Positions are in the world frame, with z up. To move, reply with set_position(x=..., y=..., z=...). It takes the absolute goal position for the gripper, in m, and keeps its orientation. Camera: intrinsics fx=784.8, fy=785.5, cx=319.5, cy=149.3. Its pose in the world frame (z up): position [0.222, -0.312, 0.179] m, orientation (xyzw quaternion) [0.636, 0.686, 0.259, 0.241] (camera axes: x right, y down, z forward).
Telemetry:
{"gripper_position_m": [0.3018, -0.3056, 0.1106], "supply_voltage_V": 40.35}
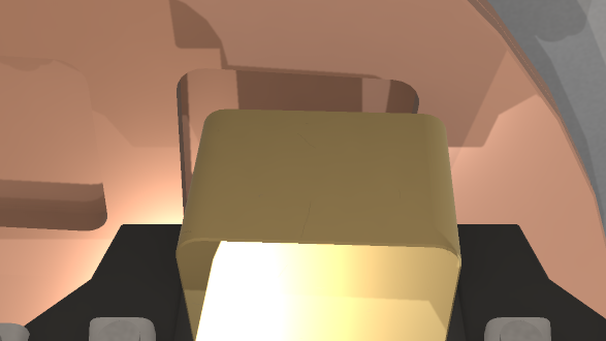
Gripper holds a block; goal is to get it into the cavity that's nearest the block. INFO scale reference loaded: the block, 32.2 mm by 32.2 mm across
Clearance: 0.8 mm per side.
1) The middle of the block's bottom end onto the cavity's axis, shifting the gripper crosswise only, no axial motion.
set_position(x=0.3020, y=-0.3101, z=0.1106)
